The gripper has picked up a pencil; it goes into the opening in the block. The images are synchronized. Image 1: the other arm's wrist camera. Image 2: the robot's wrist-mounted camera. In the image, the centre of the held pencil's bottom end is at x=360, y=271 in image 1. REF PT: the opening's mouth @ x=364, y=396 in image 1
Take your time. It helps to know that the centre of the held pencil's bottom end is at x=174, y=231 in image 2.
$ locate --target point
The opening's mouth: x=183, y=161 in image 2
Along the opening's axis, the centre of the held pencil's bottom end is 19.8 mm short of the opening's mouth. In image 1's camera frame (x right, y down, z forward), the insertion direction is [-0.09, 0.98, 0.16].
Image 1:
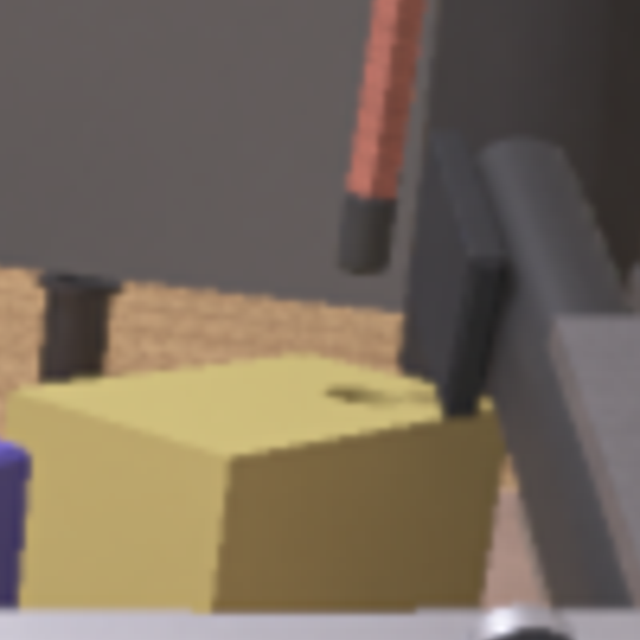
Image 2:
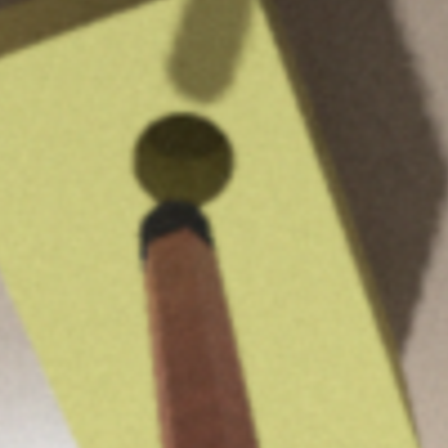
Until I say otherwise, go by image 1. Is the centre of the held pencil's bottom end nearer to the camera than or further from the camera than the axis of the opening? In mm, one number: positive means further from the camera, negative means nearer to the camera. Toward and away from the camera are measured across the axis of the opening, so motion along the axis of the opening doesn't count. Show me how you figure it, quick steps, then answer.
Image 1: leading end at x=360, y=271, opening at x=364, y=396
Image 2: leading end at x=174, y=231, opening at x=183, y=161
Let g be the gap along the axis, d the offset away from image 1's camera, and s the offset to the right in image 1
s ≈ -2.9 mm
In image 1 it looks 19.1 mm out along the axis: 0.98 g + 0.2 d = 19.1
In image 2 it looks -0.2 mm across the axis (right is positive): -0.86 d + 0.5 s = -0.2
Solving: g = 19.8 mm, d = -1.5 mm
Answer: -1.5
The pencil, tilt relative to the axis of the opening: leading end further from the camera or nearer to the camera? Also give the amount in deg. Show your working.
If it were straight, the pencil would be seen about 82° from end-on
It's seen about 79° from end-on
Its tail end leans 82 - 79 = 3° nearer to the camera, so its leading end points further from the camera
Answer: Further, 3°
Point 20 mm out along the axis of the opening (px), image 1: x=379, y=270
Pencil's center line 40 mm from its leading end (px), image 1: x=398, y=14
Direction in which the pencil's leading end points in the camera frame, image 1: [-0.12, 0.97, 0.22]
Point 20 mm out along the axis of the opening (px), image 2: x=179, y=205
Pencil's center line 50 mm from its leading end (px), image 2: x=201, y=395
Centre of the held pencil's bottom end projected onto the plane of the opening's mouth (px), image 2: x=178, y=185
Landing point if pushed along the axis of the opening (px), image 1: x=345, y=395
